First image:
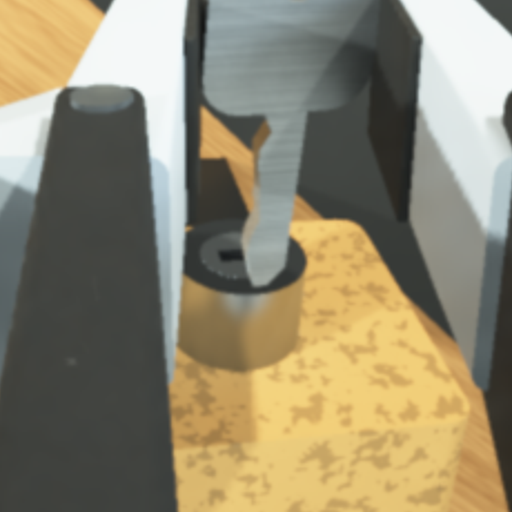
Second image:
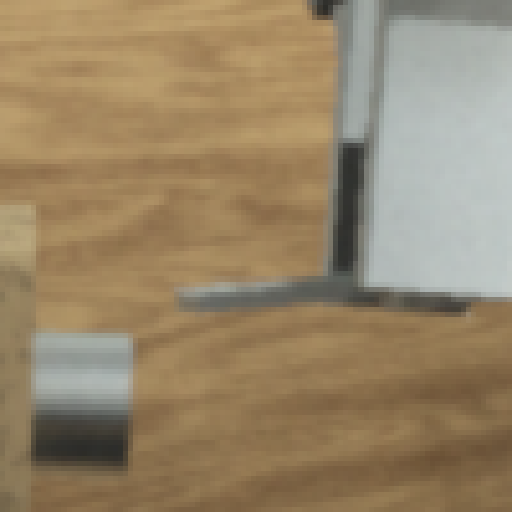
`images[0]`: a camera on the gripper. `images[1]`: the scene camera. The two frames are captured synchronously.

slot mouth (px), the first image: (239, 254)
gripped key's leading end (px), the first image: (257, 278)
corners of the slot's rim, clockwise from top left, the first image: (216, 250), (258, 248), (263, 259), (220, 261)
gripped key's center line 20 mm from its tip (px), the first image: (272, 157)
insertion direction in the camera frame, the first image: [-0.06, 0.91, 0.40]
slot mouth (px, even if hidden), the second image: (128, 407)
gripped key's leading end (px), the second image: (176, 301)
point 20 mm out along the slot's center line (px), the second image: (271, 412)
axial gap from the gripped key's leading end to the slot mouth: 6.1 mm
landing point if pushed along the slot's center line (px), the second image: (132, 300)
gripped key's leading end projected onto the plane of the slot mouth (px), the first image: (253, 315)

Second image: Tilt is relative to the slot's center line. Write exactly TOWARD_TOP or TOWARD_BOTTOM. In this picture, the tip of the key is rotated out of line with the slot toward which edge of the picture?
TOWARD_BOTTOM

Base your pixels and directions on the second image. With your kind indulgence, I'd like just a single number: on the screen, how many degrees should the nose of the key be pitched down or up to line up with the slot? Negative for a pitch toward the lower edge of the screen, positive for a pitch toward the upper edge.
+7°

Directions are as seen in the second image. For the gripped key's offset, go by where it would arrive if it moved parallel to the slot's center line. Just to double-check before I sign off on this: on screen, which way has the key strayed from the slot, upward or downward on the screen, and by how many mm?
Upward, 14.9 mm

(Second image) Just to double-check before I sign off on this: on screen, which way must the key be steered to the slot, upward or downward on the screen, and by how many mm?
Downward, 14.9 mm

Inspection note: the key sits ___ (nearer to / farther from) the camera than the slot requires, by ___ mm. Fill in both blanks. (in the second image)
Nearer to, 0.8 mm

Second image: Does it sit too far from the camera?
No.

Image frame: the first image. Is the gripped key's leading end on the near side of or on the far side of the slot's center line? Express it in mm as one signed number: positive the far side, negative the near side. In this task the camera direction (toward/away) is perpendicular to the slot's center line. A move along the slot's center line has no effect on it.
-14.7

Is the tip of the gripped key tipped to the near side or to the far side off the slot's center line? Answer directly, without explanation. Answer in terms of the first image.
far side

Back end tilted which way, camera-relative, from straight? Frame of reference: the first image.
Toward the camera.
